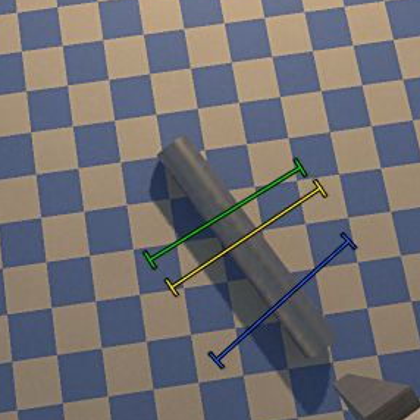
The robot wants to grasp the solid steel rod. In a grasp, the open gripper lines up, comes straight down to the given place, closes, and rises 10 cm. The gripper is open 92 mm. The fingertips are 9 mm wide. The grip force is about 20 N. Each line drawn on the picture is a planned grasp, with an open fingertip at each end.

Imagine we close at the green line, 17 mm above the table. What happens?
It slips out of the fingers as they lift.
